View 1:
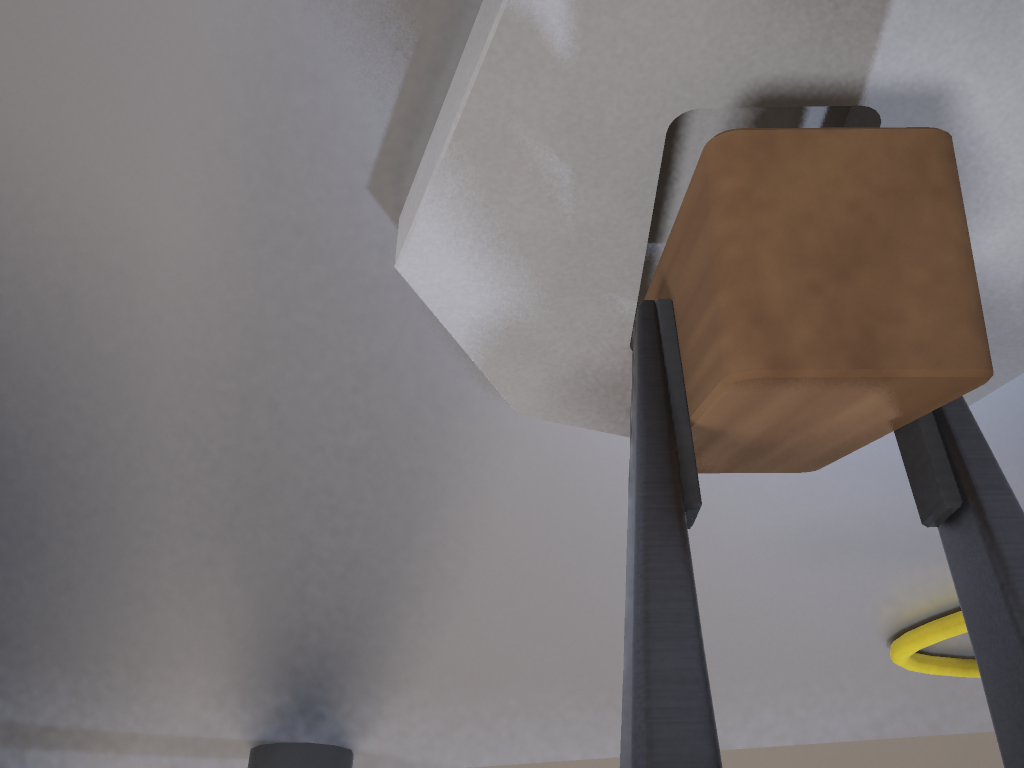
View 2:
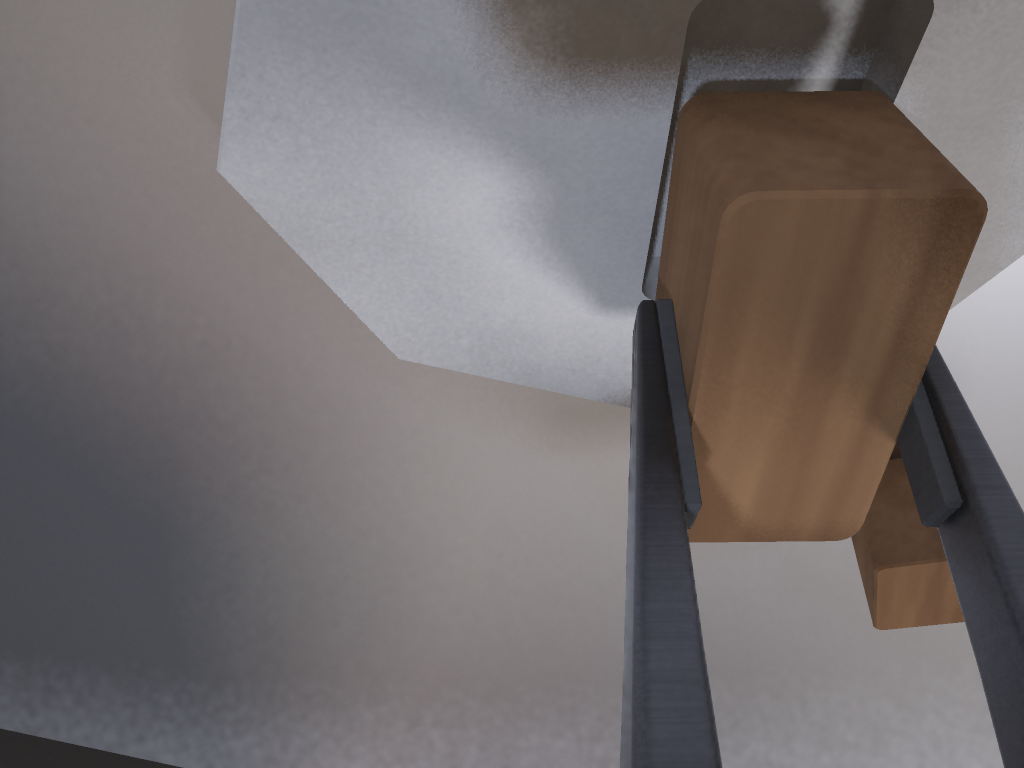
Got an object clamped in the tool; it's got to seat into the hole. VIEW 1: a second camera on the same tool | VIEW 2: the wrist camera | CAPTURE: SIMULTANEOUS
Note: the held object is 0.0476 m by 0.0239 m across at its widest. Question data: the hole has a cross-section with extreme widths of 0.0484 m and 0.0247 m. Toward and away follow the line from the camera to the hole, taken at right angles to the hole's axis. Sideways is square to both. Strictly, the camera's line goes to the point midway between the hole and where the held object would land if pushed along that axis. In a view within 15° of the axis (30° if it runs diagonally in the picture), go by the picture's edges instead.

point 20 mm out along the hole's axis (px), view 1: [760, 374]
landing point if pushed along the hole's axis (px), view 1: [754, 198]
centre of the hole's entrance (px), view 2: [761, 175]
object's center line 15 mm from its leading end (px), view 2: [780, 344]
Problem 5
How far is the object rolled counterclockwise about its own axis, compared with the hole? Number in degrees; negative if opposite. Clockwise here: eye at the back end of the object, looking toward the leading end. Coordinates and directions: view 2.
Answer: -1
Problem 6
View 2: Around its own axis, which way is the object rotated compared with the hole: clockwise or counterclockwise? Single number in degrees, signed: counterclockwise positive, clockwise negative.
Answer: -1
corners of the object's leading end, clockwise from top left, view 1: [714, 128], [954, 126], [795, 308], [642, 309]
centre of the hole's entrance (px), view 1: [735, 253]
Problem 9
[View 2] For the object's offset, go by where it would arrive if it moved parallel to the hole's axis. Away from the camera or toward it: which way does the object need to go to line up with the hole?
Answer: toward
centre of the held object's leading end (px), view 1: [763, 238]
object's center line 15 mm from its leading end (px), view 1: [775, 355]
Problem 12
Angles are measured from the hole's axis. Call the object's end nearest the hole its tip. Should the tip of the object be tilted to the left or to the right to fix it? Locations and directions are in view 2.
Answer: The tip should be tilted to the right.
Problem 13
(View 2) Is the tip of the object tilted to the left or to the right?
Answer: The tip is tilted to the left.
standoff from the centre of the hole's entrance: 7.0 mm
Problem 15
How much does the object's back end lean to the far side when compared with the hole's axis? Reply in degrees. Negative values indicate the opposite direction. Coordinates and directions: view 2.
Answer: -16
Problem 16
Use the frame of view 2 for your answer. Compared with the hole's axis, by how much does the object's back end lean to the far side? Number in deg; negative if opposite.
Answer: -16
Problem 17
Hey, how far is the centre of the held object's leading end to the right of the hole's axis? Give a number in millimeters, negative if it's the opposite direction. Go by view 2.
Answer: -4.0
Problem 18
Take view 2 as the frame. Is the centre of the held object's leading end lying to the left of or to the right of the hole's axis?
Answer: left
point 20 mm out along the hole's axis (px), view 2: [792, 302]
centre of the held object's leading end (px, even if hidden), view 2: [750, 274]
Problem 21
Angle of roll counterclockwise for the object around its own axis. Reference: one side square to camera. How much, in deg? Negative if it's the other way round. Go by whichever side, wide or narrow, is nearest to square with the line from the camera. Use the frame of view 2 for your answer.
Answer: -28
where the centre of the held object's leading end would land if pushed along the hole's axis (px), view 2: [741, 234]
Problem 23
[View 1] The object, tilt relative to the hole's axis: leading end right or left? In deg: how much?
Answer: 6° right
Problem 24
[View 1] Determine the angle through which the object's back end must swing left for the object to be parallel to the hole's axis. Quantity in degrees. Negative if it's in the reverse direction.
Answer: -6
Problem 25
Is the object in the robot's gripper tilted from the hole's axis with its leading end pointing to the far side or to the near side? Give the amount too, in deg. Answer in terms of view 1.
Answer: 16° to the near side
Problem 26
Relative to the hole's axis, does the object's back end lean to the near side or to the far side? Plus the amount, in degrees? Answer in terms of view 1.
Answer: 16° to the far side
